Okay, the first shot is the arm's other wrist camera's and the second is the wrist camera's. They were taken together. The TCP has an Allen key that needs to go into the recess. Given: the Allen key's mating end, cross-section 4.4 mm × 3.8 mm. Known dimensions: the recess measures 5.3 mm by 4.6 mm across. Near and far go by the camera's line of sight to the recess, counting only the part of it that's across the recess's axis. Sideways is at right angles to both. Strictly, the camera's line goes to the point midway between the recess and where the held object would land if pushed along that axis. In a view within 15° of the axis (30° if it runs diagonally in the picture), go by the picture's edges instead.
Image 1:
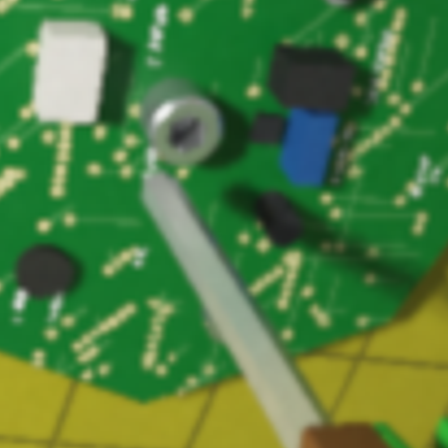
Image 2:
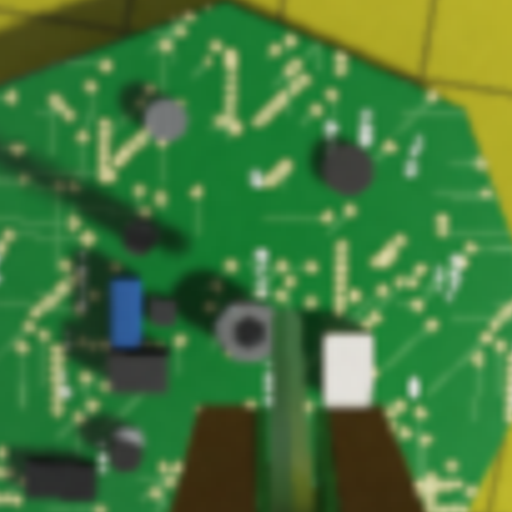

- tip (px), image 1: [158, 187]
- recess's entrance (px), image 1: [187, 134]
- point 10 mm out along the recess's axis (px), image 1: [210, 175]
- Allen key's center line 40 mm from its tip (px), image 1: [283, 390]
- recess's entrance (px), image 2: [249, 332]
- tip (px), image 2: [285, 321]
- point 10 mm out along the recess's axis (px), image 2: [250, 349]
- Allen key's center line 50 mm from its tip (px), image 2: [290, 467]
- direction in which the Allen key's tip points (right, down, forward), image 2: [-0.03, -0.04, 1.00]
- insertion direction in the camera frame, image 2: [-0.06, 0.03, 1.00]
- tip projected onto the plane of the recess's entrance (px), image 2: [283, 310]
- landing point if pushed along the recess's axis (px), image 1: [144, 158]
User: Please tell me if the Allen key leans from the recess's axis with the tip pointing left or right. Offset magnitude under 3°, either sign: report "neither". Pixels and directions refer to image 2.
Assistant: neither
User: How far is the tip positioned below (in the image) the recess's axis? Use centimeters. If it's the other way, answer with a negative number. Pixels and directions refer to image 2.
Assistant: -0.32
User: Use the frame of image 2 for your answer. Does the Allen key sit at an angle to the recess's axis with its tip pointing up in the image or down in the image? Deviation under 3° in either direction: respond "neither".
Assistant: up
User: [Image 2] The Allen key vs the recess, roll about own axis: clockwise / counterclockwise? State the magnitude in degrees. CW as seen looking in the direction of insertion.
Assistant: Unclear from this view: somewhere between 15° clockwise and 16° counterclockwise. A closer look or another angle would help.
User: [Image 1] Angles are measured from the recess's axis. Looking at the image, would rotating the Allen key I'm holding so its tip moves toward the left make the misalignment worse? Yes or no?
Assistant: Yes
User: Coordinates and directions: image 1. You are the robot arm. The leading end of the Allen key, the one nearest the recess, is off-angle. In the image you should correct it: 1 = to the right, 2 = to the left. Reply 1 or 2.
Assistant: 1
